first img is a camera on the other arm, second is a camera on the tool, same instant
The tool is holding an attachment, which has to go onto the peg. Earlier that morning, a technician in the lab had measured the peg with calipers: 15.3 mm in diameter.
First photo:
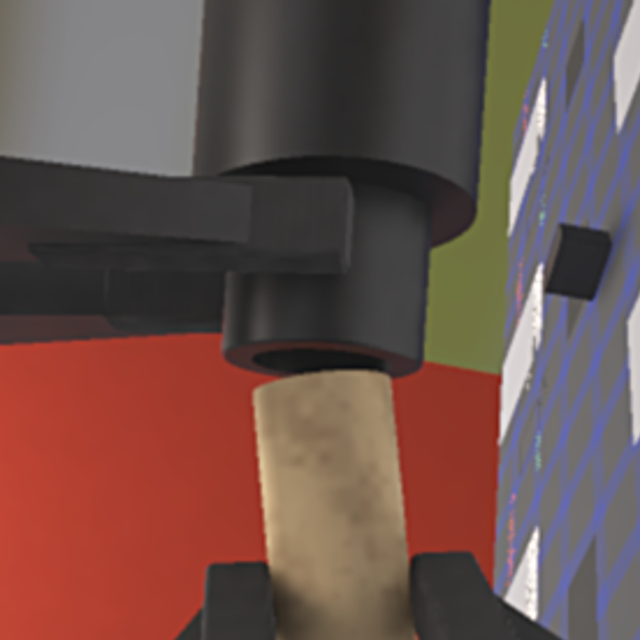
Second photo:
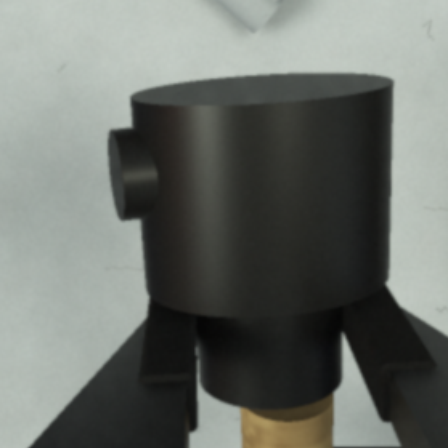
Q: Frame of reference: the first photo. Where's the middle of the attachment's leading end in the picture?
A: x=321, y=363
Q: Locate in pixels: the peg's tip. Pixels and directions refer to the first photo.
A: x=321, y=387
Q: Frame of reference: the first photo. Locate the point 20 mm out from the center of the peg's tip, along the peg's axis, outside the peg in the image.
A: x=305, y=212
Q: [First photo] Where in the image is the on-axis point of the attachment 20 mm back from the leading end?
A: x=332, y=190
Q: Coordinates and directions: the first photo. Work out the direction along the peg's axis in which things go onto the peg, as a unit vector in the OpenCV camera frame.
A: [0.09, 0.99, -0.07]
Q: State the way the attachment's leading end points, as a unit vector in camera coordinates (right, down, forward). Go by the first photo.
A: [-0.07, 1.00, -0.04]
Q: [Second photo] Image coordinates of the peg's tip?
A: x=286, y=393
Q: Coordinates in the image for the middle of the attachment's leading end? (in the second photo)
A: x=270, y=377
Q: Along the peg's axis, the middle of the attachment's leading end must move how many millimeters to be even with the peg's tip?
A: 3 mm
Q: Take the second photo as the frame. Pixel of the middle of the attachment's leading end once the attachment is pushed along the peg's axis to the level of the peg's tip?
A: x=270, y=393
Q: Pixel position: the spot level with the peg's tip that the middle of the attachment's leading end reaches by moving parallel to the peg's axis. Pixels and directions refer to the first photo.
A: x=324, y=391
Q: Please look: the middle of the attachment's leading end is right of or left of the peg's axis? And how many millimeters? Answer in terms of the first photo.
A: 0 mm
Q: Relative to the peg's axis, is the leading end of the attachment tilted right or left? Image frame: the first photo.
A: left
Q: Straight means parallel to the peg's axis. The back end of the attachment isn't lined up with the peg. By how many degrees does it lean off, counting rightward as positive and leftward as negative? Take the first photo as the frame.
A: +9.1°
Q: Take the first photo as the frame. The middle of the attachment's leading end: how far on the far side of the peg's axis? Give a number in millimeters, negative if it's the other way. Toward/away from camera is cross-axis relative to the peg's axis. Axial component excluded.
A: 3
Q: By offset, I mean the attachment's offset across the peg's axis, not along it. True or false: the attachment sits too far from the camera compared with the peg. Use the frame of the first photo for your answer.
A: True
